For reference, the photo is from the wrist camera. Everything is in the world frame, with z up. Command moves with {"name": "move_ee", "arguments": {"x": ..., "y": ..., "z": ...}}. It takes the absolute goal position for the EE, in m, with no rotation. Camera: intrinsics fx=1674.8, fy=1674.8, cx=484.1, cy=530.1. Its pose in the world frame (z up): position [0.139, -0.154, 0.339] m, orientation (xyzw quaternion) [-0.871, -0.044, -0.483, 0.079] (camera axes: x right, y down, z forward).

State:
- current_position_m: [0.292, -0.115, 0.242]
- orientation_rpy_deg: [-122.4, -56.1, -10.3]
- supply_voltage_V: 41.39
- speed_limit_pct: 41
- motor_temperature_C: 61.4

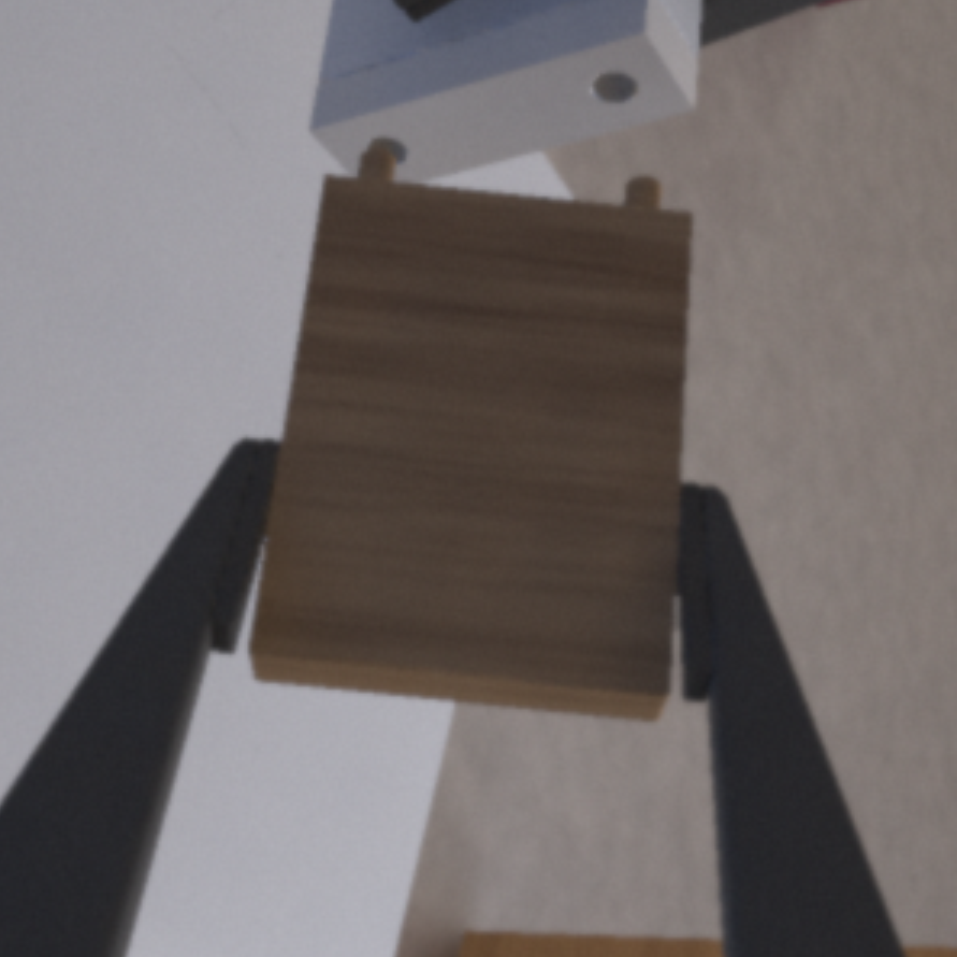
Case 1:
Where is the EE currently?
[0.292, -0.115, 0.242]

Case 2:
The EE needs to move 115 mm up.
{"name": "move_ee", "arguments": {"x": 0.292, "y": -0.115, "z": 0.357}}
